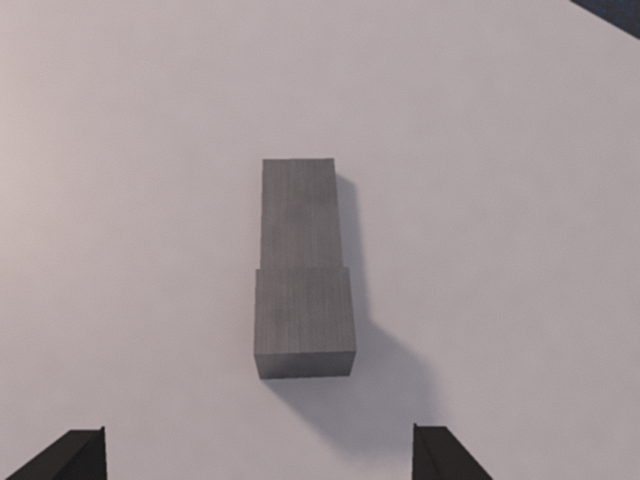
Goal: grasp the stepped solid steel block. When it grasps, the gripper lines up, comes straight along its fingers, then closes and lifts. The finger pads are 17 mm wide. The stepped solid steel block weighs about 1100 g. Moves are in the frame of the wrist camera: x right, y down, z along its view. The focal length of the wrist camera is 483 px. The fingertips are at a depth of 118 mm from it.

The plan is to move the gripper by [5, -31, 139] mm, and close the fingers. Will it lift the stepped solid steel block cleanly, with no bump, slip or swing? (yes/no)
yes

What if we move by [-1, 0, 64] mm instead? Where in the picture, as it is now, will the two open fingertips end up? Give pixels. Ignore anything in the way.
[179, 381] and [376, 380]
